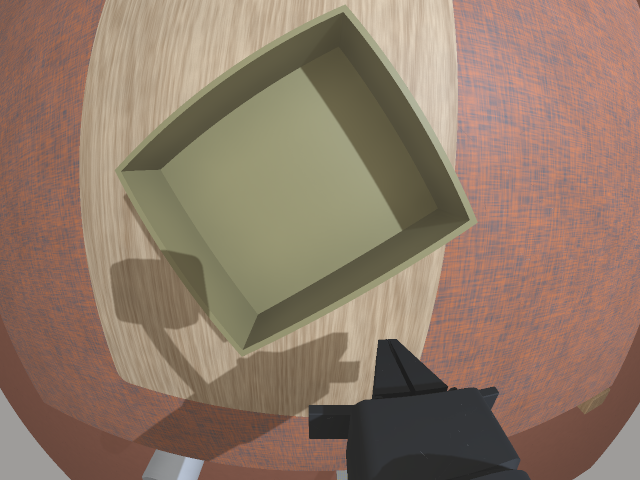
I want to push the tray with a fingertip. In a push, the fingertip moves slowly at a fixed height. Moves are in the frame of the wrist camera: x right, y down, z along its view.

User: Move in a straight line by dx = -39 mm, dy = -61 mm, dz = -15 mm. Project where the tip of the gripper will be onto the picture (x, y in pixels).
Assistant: (323, 253)

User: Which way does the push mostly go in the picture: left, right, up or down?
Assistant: up

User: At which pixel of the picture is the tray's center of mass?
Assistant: (291, 184)

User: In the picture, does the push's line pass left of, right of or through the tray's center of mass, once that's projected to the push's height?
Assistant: Through it

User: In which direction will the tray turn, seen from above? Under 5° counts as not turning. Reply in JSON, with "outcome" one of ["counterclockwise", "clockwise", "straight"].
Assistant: {"outcome": "straight"}
